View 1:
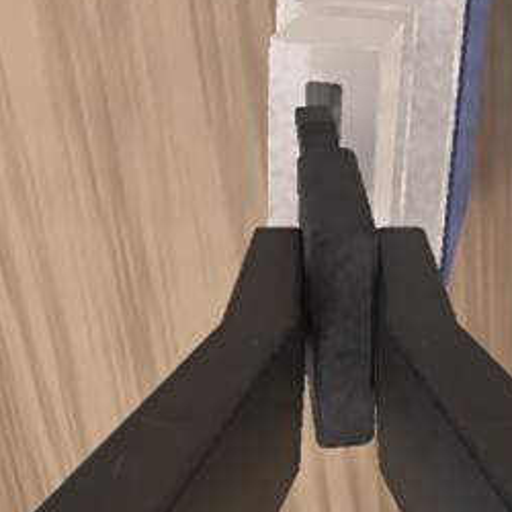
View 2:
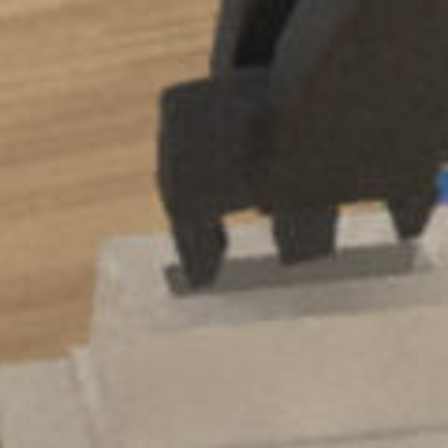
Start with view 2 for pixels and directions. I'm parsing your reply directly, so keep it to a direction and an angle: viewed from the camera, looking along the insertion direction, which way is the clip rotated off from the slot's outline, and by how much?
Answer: counterclockwise 2°
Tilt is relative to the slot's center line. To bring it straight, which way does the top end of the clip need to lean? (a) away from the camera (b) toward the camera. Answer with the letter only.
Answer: a
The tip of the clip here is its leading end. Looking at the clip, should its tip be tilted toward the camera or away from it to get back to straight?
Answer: toward
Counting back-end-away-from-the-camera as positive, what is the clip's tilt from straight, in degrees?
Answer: -21 degrees
